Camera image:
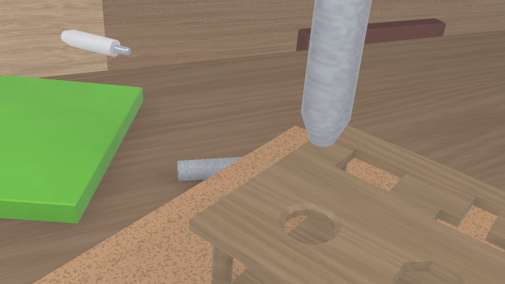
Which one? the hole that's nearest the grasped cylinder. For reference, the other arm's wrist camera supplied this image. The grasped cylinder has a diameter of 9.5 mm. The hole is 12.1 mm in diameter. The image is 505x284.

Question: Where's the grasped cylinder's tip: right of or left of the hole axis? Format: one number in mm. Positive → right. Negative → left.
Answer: 0

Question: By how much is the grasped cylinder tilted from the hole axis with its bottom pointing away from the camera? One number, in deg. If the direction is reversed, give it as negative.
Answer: -0.2

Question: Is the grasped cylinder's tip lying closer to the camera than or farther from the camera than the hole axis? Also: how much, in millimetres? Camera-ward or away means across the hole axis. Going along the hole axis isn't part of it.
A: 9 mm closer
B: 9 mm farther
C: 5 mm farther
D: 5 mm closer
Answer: D

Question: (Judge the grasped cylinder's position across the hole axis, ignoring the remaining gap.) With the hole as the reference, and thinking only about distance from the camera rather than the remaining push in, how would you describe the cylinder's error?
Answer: Closer to the camera than the target

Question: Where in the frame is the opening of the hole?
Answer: (310, 222)

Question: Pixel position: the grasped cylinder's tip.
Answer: (321, 140)

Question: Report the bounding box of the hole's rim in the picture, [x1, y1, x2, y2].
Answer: [283, 206, 336, 241]

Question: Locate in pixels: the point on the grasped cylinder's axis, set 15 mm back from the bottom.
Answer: (332, 69)

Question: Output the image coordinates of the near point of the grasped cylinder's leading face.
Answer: (320, 146)

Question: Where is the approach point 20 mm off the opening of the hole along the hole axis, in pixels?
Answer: (321, 148)

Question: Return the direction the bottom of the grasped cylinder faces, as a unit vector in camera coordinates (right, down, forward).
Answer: [-0.11, 0.86, 0.49]

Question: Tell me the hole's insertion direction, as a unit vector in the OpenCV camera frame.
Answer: [-0.11, 0.86, 0.50]

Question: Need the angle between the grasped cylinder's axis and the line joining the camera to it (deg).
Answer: 59.9

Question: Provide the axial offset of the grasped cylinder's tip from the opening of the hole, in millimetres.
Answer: 25

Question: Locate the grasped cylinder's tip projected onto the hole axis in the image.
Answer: (324, 128)

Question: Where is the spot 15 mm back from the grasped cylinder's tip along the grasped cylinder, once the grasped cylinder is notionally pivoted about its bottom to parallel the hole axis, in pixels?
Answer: (332, 69)

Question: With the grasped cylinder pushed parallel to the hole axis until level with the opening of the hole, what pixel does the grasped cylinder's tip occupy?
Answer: (307, 236)

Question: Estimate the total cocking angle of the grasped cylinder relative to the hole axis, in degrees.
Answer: 0.3
